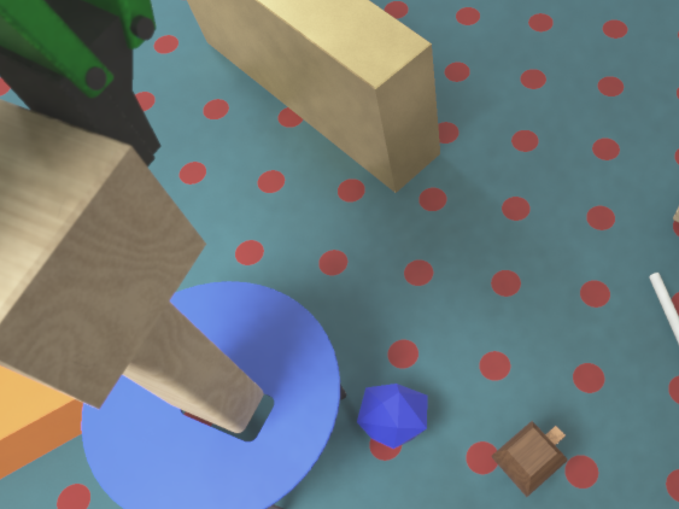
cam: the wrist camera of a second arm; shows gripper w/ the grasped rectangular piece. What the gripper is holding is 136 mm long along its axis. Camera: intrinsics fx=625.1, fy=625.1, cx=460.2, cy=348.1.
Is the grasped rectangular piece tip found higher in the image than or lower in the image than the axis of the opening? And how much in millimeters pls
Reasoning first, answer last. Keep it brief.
Tip at (216, 396), opening at (227, 405)
Gap along the axis ≈ 13.8 mm
Pushed straight in, it lands at (228, 406)
Its miss has a component of 0.9 px down in the image
Scale that way ≈ 2.28 px/mm
Offset = 0.9 / 2.28 = 0.4 mm
So: Lower, 0.4 mm
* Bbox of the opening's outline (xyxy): [176, 367, 277, 445]
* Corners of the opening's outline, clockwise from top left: (203, 367), (277, 399), (252, 445), (176, 412)
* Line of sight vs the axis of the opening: 27°
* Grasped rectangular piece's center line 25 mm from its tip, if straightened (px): (190, 376)
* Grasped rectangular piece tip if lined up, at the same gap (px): (214, 396)
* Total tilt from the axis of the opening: 0°
